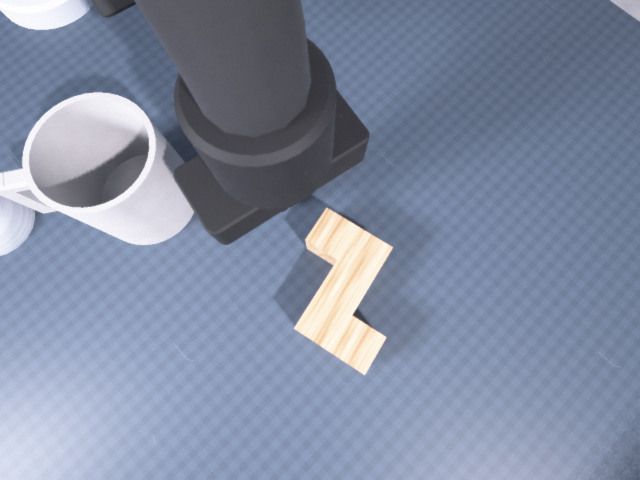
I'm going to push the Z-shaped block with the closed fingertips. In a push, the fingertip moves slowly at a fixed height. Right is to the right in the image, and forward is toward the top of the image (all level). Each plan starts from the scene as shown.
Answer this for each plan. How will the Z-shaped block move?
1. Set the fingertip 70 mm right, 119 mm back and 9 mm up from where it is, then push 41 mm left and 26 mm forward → It slides, and turns clockwise by about 25° (seen from above).
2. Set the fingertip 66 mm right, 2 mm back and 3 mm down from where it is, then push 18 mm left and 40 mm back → It slides along with almost no turn.
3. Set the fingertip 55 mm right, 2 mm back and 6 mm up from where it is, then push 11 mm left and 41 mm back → It slides along with almost no turn.
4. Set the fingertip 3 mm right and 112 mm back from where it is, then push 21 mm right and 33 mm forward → It slides along with almost no turn.
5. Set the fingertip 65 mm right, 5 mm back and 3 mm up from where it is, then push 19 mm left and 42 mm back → It slides along with almost no turn.
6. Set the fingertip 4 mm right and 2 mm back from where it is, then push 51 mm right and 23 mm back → It slides, and turns clockwise by about 30° (seen from above).
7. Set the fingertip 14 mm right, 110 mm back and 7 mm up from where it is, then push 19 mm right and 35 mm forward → It slides along with almost no turn.
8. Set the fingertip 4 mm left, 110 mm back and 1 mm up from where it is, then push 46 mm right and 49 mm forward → It slides along with almost no turn.
